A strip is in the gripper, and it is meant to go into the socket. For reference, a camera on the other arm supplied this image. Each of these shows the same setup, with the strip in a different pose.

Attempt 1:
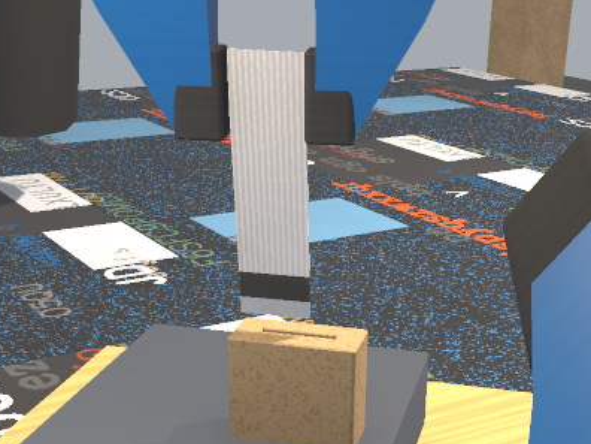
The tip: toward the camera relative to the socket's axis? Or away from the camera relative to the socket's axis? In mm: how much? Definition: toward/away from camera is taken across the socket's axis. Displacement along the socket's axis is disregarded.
away, 0.9 mm
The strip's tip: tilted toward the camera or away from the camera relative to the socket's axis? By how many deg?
away, 5°
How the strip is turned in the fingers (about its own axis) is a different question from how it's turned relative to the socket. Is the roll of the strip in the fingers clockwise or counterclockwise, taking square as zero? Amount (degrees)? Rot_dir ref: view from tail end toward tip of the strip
clockwise, 10°
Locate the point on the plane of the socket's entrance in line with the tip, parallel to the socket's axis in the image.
x=276, y=331

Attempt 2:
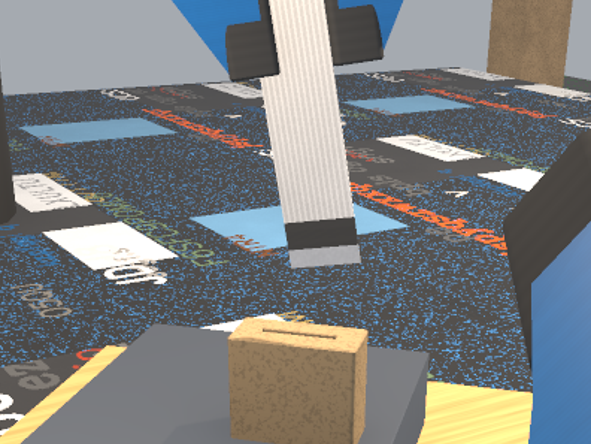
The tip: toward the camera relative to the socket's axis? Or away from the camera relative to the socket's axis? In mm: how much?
toward, 0.7 mm
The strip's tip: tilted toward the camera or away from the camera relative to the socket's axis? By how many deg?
toward, 6°
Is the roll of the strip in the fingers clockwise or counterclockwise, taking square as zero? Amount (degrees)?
clockwise, 23°
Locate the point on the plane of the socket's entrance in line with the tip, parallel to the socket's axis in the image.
x=324, y=334

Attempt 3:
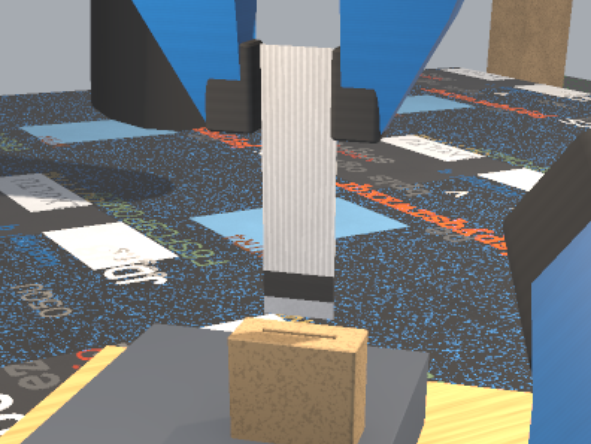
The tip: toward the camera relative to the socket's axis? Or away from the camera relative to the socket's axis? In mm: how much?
0.0 mm
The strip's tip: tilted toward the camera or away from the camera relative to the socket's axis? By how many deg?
0°
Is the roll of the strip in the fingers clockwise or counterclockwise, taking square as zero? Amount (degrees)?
0°
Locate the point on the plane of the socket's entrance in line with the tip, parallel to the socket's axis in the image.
x=298, y=333

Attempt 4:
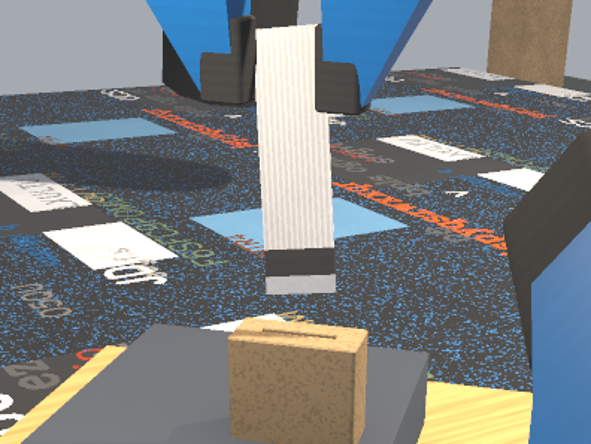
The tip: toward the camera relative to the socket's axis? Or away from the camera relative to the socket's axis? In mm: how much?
away, 2.2 mm
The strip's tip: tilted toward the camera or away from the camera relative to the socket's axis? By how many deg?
toward, 17°
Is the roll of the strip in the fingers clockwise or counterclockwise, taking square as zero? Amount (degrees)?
counterclockwise, 5°
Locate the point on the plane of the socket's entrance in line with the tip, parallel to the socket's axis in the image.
x=301, y=329

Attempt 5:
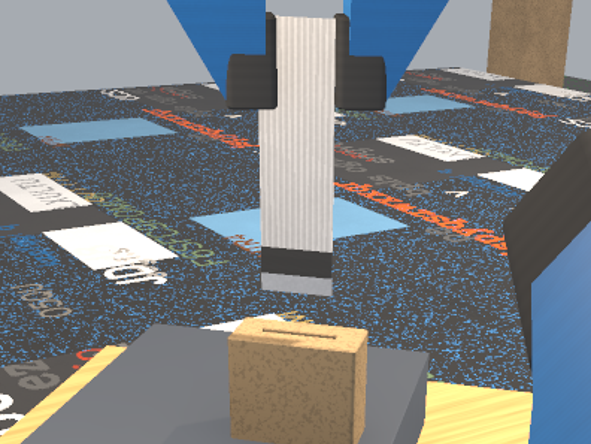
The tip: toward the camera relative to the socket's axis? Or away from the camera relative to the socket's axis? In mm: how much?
away, 0.1 mm
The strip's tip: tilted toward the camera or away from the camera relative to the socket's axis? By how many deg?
0°
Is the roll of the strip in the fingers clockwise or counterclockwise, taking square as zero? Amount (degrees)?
clockwise, 20°
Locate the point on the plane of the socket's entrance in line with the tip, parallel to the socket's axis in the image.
x=296, y=333
